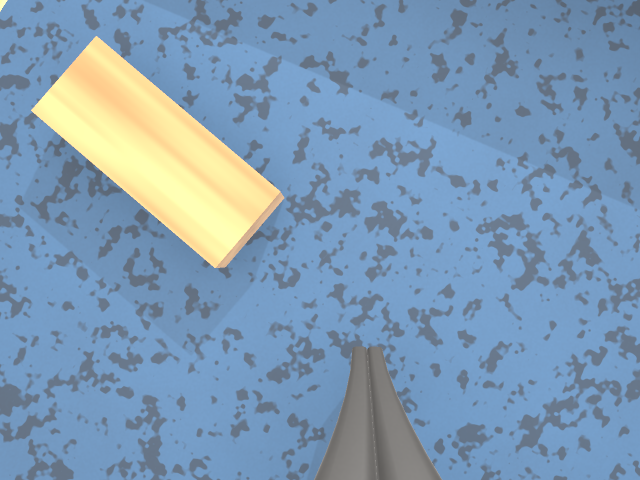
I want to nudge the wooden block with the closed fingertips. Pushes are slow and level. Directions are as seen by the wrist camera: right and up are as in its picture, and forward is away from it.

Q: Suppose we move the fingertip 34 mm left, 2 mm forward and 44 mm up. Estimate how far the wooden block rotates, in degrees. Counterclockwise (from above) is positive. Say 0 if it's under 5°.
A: 13

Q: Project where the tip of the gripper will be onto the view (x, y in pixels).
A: [221, 170]

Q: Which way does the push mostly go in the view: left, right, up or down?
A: up

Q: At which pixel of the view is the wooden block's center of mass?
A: [163, 156]

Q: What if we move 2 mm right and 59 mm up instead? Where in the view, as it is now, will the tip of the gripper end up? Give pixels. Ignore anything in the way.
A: [372, 105]
